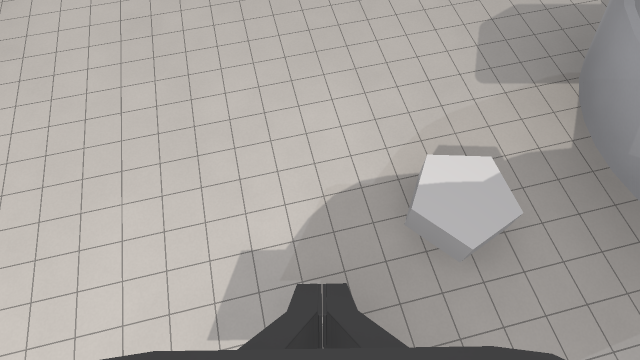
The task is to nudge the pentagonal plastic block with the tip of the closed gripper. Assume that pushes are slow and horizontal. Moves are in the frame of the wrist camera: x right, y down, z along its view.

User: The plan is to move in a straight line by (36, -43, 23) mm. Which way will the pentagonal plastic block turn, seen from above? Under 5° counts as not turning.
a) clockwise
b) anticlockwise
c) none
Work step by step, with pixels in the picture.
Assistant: The push goes from (322, 303) to (420, 169).
In the picture, it goes mostly up.
The center of mass is at (458, 203).
The push's line passes left of the center of mass.
Pushing up, left of the center of mass, turns it clockwise.
Answer: a

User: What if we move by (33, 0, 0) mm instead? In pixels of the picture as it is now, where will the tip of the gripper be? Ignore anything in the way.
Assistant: (426, 303)

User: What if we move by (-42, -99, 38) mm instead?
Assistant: (219, 34)

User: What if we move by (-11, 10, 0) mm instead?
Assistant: (285, 335)

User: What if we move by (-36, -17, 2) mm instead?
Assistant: (208, 248)
